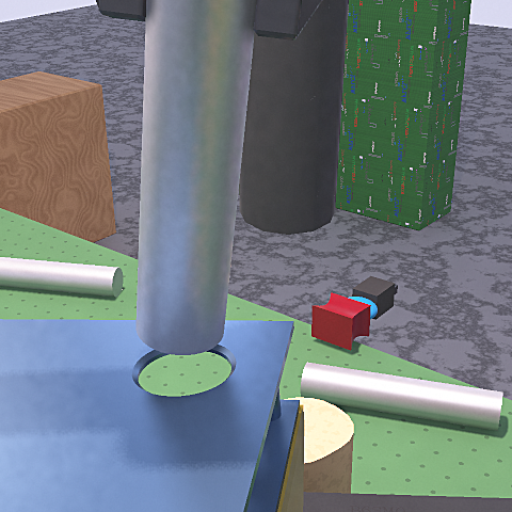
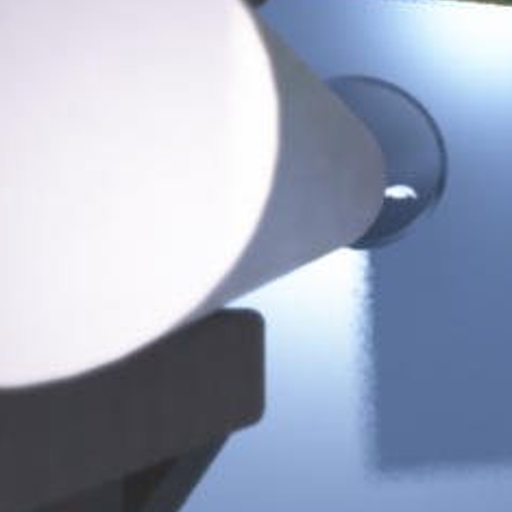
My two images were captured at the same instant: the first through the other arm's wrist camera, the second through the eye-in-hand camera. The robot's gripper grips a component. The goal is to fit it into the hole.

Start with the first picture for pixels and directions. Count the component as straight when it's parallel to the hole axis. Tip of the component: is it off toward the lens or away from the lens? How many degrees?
Away from the lens, 8°

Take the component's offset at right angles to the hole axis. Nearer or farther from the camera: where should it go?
nearer

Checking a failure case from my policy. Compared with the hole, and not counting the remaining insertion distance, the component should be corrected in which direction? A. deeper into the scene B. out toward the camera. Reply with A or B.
B

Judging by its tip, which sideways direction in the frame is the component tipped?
Left

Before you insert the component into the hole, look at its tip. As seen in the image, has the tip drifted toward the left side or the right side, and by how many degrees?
The left side, 10 degrees
